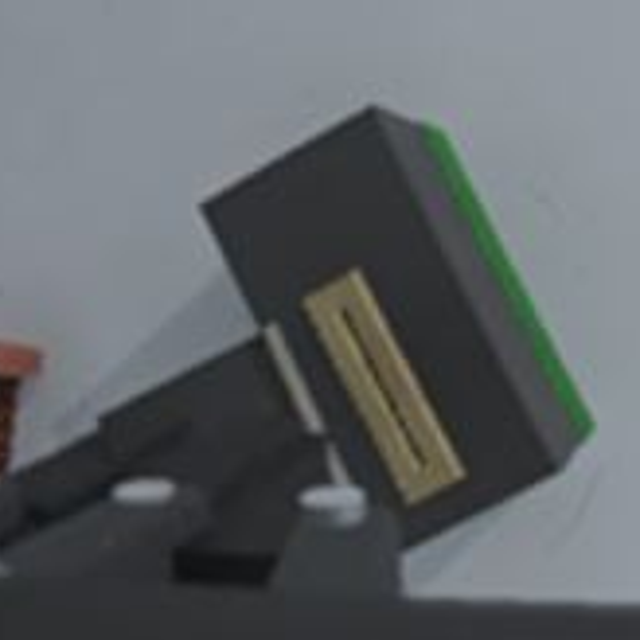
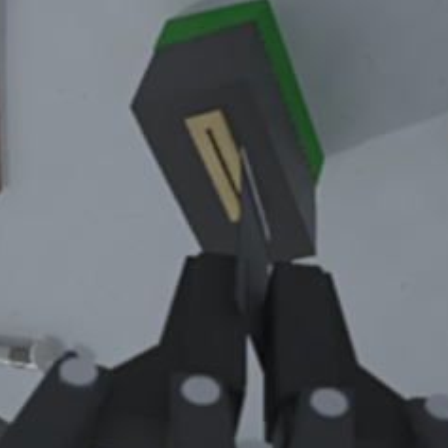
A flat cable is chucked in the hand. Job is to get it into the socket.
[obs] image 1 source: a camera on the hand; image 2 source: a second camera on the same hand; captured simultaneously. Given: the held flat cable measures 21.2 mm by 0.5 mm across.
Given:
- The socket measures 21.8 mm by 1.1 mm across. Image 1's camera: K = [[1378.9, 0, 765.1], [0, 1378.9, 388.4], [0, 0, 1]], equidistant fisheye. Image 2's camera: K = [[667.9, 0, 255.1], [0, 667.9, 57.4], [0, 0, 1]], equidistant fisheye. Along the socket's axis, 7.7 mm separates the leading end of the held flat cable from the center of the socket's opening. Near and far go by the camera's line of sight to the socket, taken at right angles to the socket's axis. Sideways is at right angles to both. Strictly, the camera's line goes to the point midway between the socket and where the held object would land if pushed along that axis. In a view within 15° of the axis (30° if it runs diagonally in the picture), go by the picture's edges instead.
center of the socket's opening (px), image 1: (380, 387)
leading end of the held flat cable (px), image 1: (311, 406)
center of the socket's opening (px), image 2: (225, 170)
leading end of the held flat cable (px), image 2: (255, 191)
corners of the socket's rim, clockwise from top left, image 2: (205, 130), (210, 129), (244, 207), (240, 208)
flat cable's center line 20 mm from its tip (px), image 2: (255, 249)
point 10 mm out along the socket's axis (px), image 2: (220, 199)
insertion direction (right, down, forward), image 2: [0.06, -0.44, 0.89]
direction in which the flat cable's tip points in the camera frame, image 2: [0.00, -0.34, 0.94]
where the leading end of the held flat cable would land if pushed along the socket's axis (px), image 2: (257, 169)
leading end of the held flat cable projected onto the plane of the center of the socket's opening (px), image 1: (328, 399)
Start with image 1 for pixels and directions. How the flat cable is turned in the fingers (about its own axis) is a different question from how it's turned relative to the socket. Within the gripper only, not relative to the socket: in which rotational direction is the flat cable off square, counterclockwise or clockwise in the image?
Counterclockwise
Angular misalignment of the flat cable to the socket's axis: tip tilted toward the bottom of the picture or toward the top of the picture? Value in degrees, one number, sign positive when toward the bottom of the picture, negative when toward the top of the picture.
-5
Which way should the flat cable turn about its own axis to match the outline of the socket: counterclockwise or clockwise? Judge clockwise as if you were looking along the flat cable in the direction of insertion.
counterclockwise
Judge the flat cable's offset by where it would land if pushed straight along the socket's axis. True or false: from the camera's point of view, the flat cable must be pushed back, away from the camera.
False
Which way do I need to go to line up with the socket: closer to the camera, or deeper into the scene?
Closer to the camera.
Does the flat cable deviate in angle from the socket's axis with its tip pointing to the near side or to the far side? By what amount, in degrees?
5 degrees to the near side
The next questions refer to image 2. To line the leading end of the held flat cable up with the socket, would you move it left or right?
left
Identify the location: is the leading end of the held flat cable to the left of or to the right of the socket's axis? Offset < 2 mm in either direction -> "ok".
right
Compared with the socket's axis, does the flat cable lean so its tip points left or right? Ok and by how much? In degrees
3 degrees left
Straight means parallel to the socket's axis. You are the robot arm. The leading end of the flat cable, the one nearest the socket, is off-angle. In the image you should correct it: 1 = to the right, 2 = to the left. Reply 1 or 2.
1
